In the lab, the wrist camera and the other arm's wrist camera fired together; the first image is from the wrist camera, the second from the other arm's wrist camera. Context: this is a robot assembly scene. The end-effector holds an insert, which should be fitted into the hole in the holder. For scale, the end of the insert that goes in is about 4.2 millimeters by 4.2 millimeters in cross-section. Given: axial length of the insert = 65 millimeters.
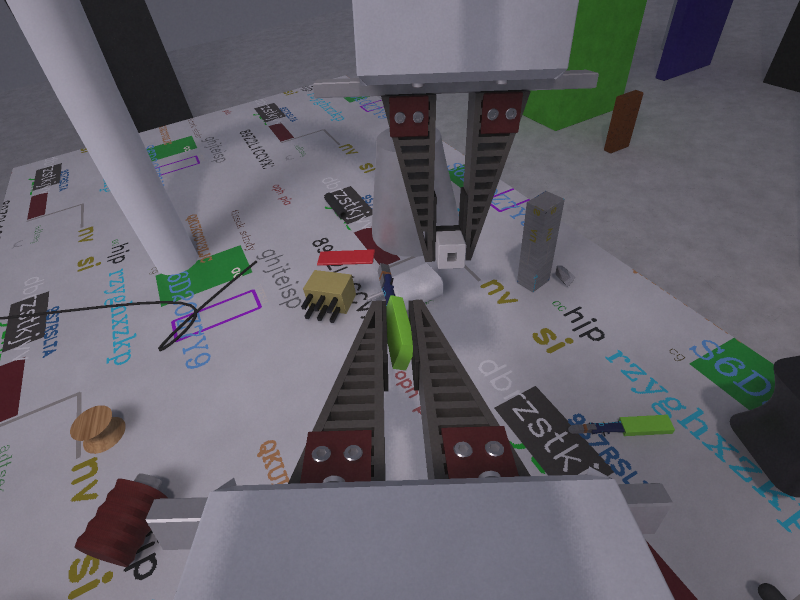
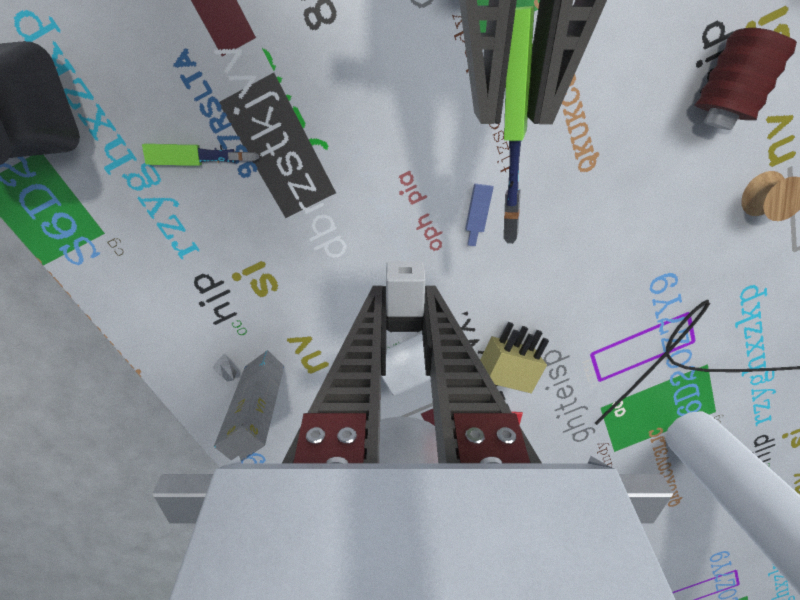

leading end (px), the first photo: (382, 265)
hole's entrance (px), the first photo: (452, 257)
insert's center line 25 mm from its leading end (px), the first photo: (389, 294)
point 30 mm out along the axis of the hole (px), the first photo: (461, 290)
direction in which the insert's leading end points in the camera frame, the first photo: [-0.13, -0.57, 0.81]
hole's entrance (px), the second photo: (405, 270)
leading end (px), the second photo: (510, 242)
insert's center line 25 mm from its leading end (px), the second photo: (514, 167)
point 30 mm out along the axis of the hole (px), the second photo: (406, 188)
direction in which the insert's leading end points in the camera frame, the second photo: [0.11, 0.82, 0.56]
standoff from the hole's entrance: 13.3 mm
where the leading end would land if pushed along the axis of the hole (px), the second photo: (504, 276)
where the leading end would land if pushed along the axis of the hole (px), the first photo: (382, 251)

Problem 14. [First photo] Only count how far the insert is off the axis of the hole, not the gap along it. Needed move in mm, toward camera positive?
-9.2 mm

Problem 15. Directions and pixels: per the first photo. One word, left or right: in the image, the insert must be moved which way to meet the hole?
right

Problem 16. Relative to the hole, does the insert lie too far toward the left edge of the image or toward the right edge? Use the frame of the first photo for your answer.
It lies too far toward the left edge.

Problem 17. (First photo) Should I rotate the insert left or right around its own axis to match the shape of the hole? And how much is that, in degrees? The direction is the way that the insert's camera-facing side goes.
Can't tell exactly from this view: somewhere between 35.0° left and 3.0° left. I'd look again from closer, or from another side.

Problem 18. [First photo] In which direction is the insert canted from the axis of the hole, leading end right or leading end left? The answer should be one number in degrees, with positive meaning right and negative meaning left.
-6.0

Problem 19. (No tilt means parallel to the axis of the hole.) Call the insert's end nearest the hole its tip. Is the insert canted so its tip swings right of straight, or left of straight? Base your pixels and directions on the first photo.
Left

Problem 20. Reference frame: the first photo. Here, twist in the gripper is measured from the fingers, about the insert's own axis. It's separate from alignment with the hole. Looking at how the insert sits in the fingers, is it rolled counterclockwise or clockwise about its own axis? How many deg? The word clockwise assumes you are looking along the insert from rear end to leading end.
Hard to tell from this view: somewhere between 40.0° clockwise and 7.0° clockwise. A closer look or another angle would help.

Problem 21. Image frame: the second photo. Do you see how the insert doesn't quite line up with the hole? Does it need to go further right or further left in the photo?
It needs to go further left.

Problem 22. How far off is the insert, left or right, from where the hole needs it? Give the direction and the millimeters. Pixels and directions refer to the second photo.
34.9 mm right
